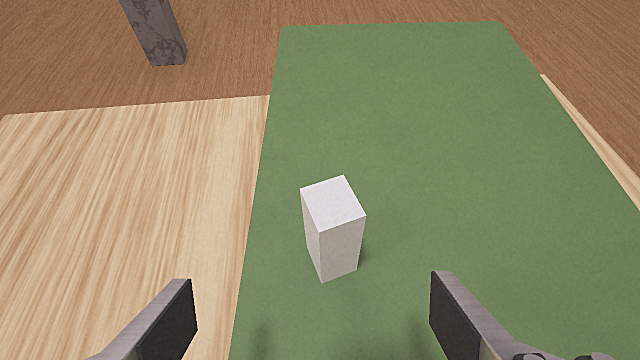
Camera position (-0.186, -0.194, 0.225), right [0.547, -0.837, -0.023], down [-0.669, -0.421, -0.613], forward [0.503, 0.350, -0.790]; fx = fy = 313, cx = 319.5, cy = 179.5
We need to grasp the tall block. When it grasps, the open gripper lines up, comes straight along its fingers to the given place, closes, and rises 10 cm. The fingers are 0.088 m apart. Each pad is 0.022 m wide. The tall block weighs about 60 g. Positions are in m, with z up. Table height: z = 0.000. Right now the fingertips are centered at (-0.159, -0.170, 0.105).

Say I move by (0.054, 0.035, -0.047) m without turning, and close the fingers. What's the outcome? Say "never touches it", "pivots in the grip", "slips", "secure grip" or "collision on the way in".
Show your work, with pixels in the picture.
Open fingertips: (246, 219) and (388, 214)
Their height above the table: 0.058 m
Way in: clear.
The fingers overlap it by 0.028 m from their tips.
Width at the pads: 0.032 m
Once gripped, the pads press on it head-on.
Weight: about 60 g
Center of mass: (331, 234)
The pads can hold that.
Answer: secure grip
